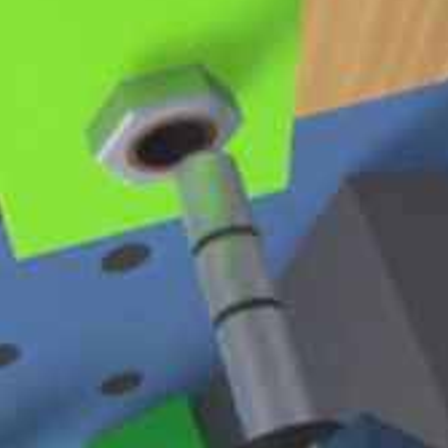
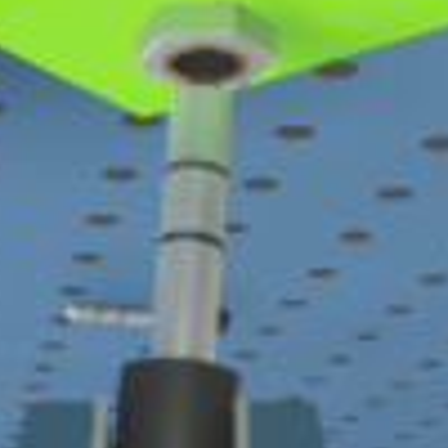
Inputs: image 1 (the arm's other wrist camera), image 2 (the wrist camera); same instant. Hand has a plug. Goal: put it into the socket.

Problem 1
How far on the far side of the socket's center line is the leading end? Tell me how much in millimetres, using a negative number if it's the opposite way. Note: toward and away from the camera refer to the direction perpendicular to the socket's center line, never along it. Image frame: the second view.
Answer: 3

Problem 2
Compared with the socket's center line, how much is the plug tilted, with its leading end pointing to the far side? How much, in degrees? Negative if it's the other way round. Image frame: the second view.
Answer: 1

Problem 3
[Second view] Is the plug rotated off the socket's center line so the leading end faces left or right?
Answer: Right

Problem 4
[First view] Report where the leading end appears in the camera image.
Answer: (201, 161)

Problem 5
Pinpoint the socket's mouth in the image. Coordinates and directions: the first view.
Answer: (171, 143)

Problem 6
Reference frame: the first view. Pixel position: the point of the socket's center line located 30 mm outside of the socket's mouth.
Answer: (277, 423)

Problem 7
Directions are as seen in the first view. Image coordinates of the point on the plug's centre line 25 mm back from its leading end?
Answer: (272, 398)

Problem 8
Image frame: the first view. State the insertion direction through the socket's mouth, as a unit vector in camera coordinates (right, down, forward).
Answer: [-0.35, -0.84, 0.41]

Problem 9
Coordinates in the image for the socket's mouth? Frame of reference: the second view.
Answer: (205, 64)

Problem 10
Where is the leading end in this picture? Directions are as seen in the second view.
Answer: (203, 89)

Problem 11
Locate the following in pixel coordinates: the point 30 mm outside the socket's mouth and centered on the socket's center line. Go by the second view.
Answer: (204, 354)

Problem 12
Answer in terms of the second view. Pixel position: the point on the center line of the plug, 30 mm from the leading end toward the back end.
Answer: (180, 373)

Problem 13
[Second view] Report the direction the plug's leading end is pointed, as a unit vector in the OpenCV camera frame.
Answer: [0.07, -0.95, 0.32]

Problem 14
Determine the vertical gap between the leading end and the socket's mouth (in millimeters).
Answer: 1 mm

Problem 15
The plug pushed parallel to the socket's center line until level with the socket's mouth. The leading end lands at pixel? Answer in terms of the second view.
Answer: (203, 77)

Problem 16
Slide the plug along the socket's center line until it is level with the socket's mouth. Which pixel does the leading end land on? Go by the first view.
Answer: (197, 149)
